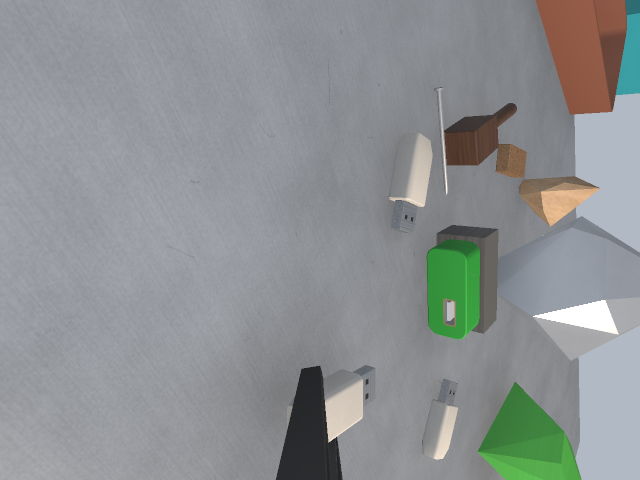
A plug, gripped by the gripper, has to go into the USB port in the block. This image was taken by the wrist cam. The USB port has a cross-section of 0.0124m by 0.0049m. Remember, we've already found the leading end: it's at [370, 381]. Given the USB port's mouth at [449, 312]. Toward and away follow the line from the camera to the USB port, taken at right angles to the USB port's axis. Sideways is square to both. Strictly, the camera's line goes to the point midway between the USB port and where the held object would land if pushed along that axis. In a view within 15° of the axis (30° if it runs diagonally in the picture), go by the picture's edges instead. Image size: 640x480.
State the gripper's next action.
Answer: Tilt the plug's rear end 6 degrees toward the bottom of the picture and 7 degrees further from the camera, pivoting on its leading end. Roll it 2 degrees clockwise, as seen from its rear end. Then guide it straight in.

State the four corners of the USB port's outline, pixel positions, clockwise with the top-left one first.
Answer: [444, 299], [454, 301], [454, 325], [444, 323]

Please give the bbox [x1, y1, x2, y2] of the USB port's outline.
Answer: [444, 299, 454, 325]

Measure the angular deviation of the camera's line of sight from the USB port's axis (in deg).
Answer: 34

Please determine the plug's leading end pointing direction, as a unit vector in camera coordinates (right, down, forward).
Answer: [0.63, -0.09, 0.77]

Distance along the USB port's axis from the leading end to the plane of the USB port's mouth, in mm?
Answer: 68.1 mm

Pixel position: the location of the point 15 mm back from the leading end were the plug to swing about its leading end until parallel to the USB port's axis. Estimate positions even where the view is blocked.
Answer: [346, 403]

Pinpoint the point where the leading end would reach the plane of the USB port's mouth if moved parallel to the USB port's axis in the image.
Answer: [449, 312]
